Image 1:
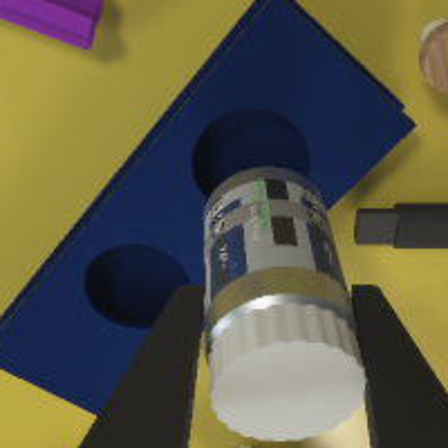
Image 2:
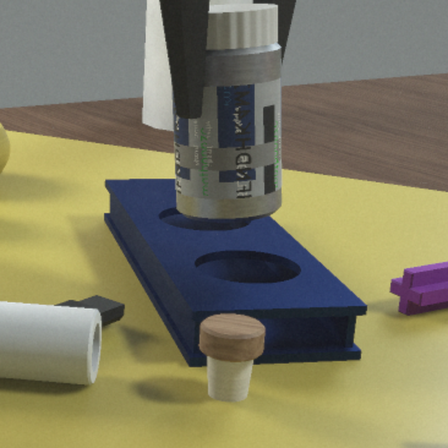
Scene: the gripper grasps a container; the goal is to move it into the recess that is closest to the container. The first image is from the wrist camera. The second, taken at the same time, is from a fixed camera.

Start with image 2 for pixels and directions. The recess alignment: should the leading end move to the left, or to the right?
Right
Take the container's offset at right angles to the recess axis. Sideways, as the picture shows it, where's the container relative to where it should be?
Too far left
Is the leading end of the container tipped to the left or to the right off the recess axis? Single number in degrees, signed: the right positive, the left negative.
5
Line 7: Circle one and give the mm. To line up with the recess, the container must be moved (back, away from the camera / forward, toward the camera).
Forward, toward the camera, 1.3 mm
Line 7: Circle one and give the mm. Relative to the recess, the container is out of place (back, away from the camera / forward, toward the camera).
Back, away from the camera, 1.3 mm
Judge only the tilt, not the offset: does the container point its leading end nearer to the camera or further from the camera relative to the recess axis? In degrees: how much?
1° nearer
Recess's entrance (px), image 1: (251, 165)
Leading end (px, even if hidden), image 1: (264, 216)
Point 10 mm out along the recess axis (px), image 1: (252, 179)
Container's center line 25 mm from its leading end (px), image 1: (271, 266)
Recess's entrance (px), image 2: (247, 266)
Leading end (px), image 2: (229, 210)
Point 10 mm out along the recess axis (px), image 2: (249, 241)
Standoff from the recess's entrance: 21.0 mm
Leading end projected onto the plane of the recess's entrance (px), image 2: (225, 263)
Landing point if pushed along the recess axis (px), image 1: (261, 186)
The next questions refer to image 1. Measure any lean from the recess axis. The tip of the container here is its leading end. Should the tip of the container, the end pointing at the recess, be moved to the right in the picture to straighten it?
Yes
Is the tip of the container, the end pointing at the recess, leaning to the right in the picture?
No
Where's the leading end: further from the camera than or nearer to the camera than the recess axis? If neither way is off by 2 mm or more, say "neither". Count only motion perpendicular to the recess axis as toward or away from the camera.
Further
